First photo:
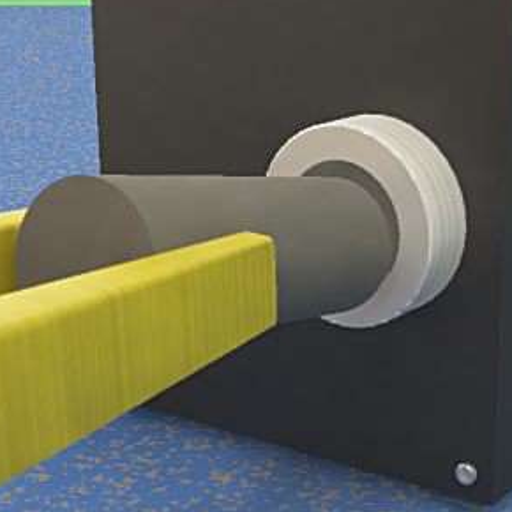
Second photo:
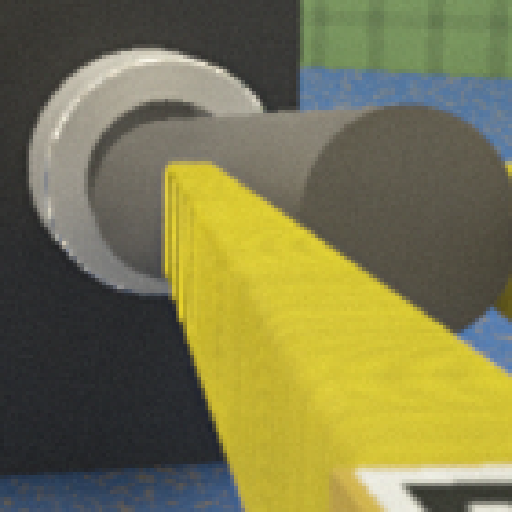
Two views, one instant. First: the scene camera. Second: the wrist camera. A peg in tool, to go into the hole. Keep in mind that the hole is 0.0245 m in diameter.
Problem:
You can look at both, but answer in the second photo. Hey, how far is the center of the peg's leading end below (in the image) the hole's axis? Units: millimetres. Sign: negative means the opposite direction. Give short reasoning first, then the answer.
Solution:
Tip at [169, 199], hole at [164, 178]
Gap along the axis ≈ 3.3 mm
Pushed straight in, it lands at [163, 194]
Its miss has a component of 16.4 px toward the bottom of the picture
Scale that way ≈ 6.38 px/mm
Offset = 16.4 / 6.38 = 2.6 mm
So: 2.6
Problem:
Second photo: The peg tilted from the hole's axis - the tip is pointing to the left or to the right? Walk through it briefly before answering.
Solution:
Tip at [169, 199]
50 mm back along its center line: [335, 216]
If it were straight, that would be at [307, 299]
The difference has a component of 27.6 px to the right
At about 8.63 px/mm, that's 27.6 / 8.63 = 3.2 mm
Its rear end leans asin(3.2 / 50) = 4° that way, so its tip points to the left
So: left
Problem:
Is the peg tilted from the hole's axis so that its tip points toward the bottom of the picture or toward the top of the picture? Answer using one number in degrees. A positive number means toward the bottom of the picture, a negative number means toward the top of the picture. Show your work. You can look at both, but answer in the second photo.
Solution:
Tip at [169, 199]
50 mm back along its center line: [335, 216]
If it were straight, that would be at [307, 299]
The difference has a component of 80.1 px toward the top of the picture
At about 8.67 px/mm, that's 80.1 / 8.67 = 9.2 mm
Its rear end leans asin(9.2 / 50) = 11° that way, so its tip points toward the bottom of the picture
So: 11
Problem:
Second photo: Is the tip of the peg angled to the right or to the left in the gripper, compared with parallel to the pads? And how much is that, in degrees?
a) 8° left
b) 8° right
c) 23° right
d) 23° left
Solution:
a
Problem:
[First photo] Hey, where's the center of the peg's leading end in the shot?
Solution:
[330, 245]
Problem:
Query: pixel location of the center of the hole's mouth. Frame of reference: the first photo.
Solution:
[341, 227]
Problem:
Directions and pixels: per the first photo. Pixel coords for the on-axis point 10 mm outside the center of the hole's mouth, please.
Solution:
[308, 239]
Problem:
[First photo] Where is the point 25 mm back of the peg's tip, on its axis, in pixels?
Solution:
[251, 251]
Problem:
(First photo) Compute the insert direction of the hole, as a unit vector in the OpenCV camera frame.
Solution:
[0.53, -0.26, 0.81]
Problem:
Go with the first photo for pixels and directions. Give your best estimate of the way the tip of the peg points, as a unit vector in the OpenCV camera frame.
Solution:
[0.46, -0.09, 0.88]
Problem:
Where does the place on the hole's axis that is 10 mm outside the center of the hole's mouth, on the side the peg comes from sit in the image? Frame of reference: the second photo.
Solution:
[184, 192]
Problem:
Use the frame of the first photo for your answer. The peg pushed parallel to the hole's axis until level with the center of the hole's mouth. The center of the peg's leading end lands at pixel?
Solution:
[341, 241]
